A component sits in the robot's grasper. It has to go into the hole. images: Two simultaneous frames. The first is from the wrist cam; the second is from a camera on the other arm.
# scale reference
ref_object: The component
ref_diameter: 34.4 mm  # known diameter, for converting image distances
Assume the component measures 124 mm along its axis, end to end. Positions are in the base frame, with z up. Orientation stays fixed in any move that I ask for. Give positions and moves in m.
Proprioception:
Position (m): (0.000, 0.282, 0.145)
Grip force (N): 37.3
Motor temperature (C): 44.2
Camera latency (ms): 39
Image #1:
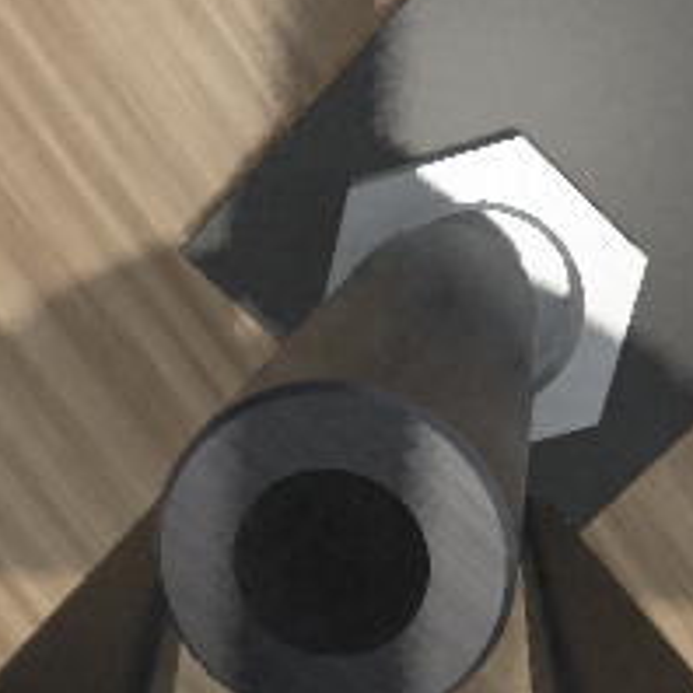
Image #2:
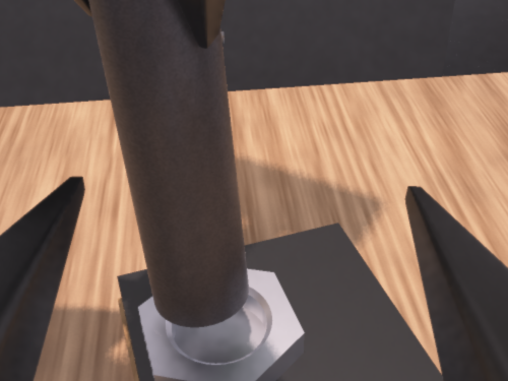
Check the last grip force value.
37.3 N
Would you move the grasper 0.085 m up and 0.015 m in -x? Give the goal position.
(-0.015, 0.282, 0.230)
